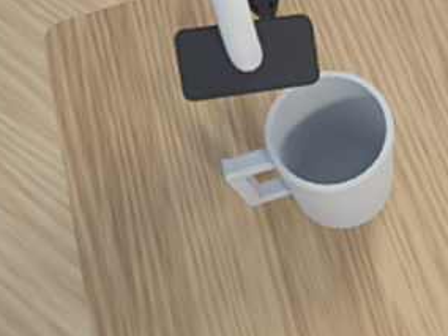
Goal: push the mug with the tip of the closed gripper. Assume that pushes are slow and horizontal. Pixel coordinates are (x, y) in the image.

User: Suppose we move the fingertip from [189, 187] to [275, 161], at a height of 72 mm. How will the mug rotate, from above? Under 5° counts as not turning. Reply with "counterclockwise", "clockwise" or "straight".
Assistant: straight
